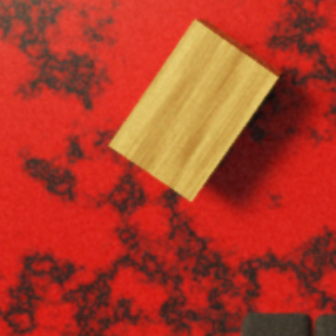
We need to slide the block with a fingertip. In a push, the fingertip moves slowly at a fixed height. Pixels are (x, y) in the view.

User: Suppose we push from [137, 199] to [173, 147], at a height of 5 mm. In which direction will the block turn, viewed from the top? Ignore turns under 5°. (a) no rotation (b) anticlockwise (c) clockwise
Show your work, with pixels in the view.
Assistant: In the view, it goes mostly up.
The center of mass is at [198, 107]. Projected to the push's height, it's at [202, 104].
The push's line passes through the center of mass.
Pushing up, through the center of mass, slides it with almost no turn.
Answer: a
